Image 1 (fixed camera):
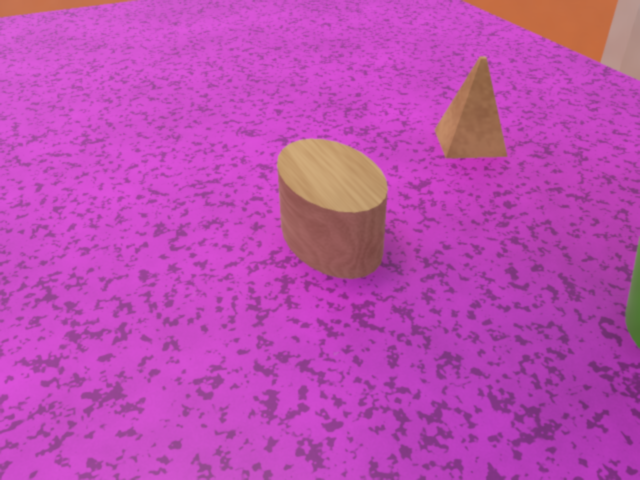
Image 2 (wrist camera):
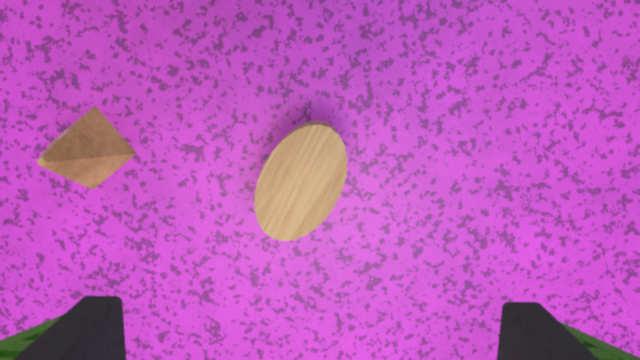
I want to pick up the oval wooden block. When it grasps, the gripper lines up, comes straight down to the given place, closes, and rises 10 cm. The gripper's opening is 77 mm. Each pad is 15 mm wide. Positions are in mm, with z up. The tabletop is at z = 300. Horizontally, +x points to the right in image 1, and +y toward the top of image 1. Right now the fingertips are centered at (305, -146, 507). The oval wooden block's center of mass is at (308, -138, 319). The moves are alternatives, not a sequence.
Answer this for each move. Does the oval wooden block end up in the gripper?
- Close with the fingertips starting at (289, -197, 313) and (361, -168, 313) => No
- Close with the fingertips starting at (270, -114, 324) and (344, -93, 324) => No
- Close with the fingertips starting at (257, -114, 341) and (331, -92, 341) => No
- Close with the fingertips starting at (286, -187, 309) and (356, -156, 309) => No
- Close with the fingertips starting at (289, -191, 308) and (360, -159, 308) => No
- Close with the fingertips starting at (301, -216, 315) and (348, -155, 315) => No
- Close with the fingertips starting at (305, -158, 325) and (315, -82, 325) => No
